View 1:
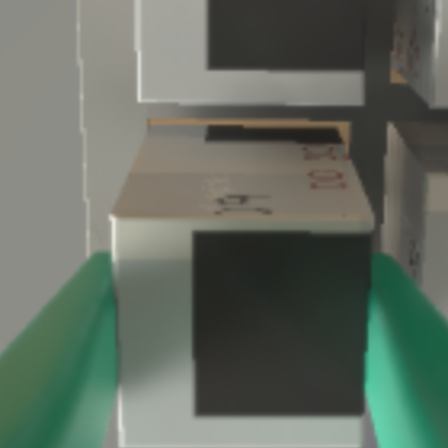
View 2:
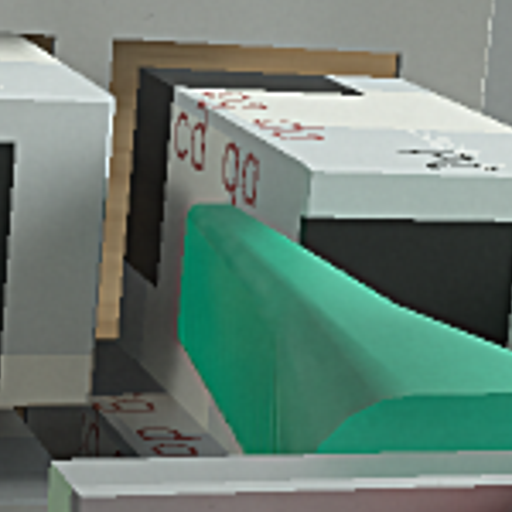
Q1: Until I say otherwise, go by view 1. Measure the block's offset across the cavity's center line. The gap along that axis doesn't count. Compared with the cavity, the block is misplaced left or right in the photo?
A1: Left
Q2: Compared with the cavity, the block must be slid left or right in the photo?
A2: Right
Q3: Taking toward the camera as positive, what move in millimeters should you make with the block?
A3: -1.2 mm
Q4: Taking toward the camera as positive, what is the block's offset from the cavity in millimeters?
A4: 1.2 mm
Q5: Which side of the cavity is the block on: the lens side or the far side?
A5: the lens side
